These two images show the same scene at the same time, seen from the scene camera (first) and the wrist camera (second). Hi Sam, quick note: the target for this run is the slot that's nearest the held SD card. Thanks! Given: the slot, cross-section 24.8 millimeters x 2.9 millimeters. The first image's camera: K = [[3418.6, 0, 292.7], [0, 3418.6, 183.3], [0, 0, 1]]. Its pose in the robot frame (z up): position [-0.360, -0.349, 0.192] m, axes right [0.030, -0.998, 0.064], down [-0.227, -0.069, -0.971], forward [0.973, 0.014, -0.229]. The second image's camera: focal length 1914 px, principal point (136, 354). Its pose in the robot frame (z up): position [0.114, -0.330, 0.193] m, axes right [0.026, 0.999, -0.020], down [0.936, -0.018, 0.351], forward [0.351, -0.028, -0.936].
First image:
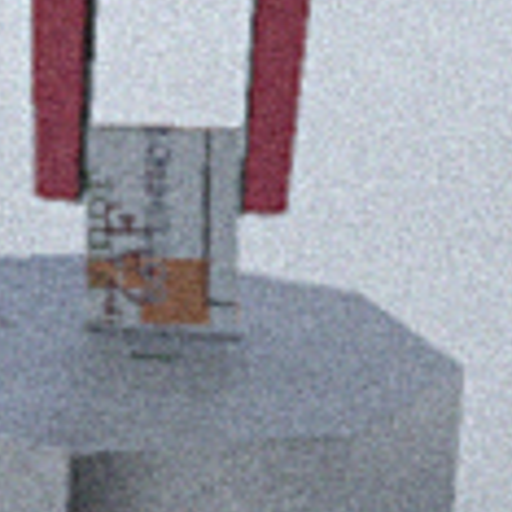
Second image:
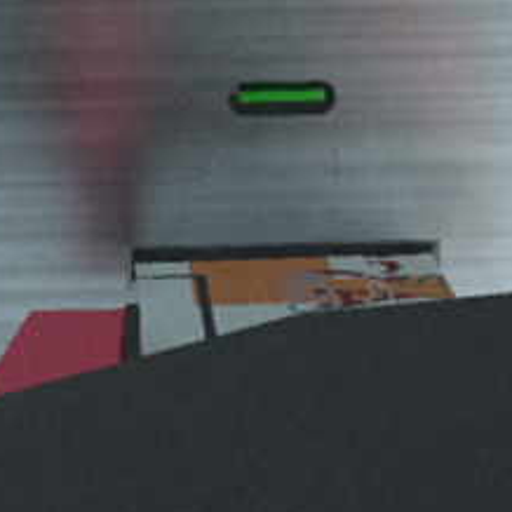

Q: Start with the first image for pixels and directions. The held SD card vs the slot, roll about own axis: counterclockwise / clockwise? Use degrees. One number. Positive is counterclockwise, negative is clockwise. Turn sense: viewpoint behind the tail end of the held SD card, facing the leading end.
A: 0

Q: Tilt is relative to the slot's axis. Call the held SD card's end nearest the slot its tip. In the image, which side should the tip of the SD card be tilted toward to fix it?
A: Left

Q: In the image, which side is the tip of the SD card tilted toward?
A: Right

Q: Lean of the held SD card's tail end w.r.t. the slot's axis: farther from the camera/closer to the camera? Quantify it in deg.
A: 0 deg

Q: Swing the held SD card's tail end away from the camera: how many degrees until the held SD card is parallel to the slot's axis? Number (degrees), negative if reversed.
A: 0
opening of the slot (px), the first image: (161, 332)
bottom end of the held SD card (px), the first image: (161, 323)
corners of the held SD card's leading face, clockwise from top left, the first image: (86, 319), (237, 323), (236, 327), (85, 323)
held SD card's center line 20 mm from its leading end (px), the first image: (163, 201)
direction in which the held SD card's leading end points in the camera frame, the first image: [-0.02, 0.97, 0.23]
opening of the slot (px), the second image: (282, 264)
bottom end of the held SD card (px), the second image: (283, 270)
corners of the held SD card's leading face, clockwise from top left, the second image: (135, 263), (431, 253), (430, 277), (136, 288)
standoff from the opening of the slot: 2 mm
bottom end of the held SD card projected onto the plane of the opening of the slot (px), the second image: (282, 264)
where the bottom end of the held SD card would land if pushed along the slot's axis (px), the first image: (161, 332)
